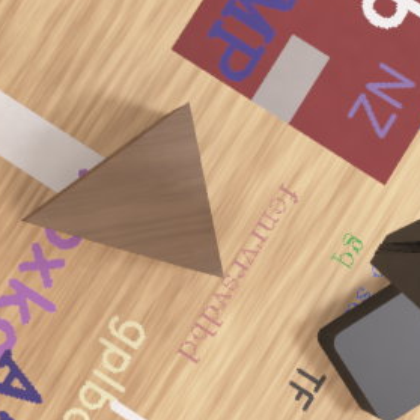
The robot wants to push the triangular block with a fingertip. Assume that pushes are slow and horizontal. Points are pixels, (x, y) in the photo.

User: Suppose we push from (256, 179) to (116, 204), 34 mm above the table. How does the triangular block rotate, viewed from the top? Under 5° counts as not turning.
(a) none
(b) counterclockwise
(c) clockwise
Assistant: a
